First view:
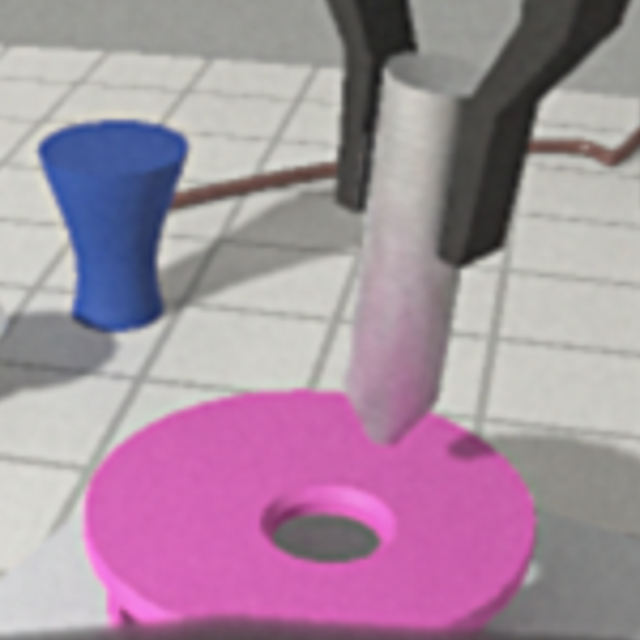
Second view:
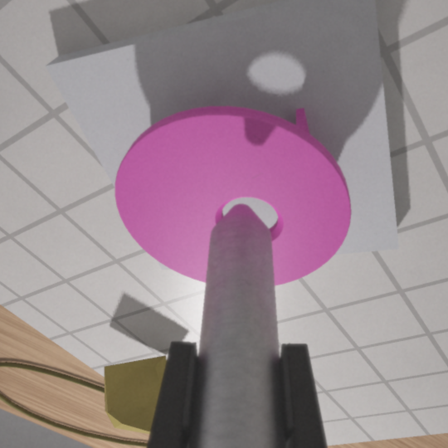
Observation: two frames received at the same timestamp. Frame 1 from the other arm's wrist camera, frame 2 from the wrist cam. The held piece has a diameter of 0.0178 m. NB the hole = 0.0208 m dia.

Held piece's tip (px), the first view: (384, 435)
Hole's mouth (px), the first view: (327, 523)
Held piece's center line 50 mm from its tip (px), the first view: (421, 196)
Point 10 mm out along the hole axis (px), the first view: (329, 477)
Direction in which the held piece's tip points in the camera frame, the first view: [-0.08, 0.82, 0.56]
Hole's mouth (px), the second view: (249, 222)
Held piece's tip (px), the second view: (241, 211)
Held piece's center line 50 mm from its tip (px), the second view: (238, 387)
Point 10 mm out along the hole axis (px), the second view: (246, 244)
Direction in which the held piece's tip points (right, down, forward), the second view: [0.01, -0.55, 0.84]
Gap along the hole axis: 11 mm
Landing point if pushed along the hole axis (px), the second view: (245, 187)
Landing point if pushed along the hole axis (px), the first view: (381, 485)
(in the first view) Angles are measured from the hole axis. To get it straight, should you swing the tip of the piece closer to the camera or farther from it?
closer
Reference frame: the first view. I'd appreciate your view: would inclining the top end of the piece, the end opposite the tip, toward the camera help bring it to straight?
No
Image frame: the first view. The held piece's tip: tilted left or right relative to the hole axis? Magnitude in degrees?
Left, 4 degrees
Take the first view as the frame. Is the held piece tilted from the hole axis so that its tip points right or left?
Left
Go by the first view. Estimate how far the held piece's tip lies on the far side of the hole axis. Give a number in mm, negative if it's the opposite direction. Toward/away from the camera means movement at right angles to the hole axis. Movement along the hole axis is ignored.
14
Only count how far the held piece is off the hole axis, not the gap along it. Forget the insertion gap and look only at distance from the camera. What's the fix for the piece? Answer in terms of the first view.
Move it toward the camera.
